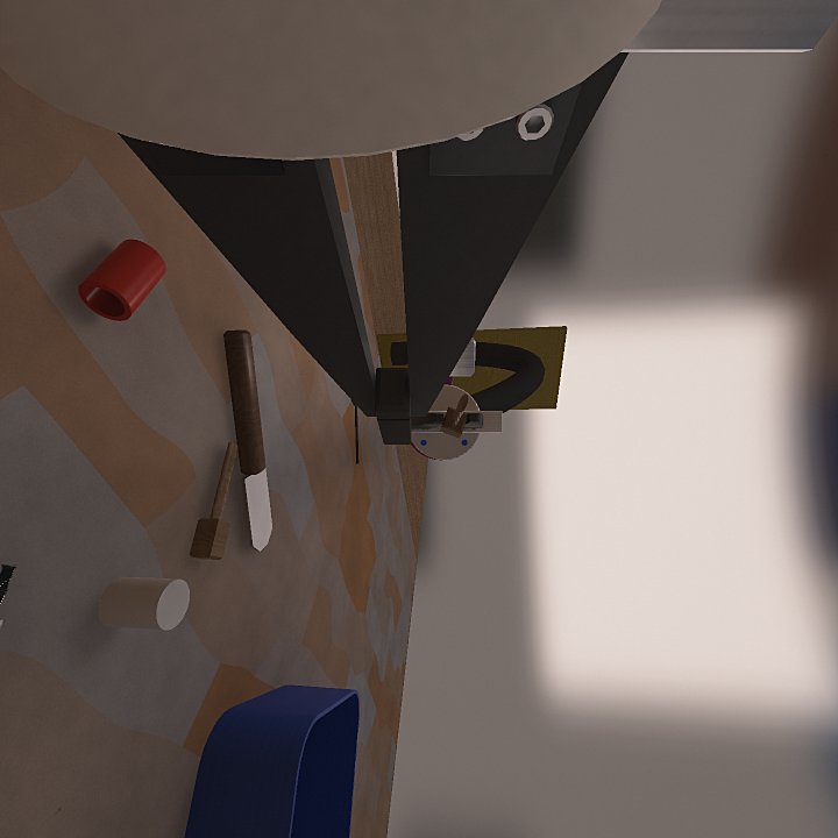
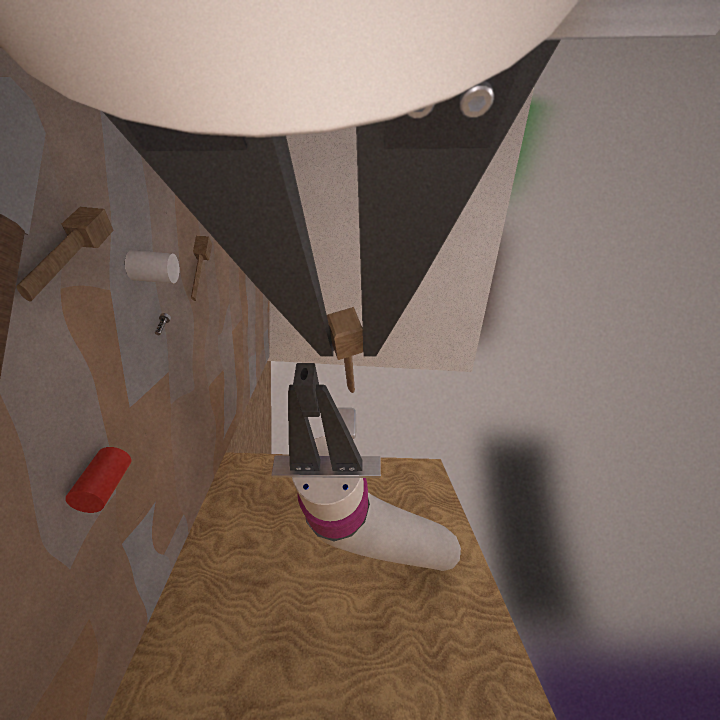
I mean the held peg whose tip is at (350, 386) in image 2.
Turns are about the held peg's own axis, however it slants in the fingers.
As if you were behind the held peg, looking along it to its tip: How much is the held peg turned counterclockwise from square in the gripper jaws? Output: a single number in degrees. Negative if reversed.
+20
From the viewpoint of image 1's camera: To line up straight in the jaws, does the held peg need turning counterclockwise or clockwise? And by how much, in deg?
20 degrees counterclockwise
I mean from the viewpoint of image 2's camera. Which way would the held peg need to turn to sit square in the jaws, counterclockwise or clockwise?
clockwise
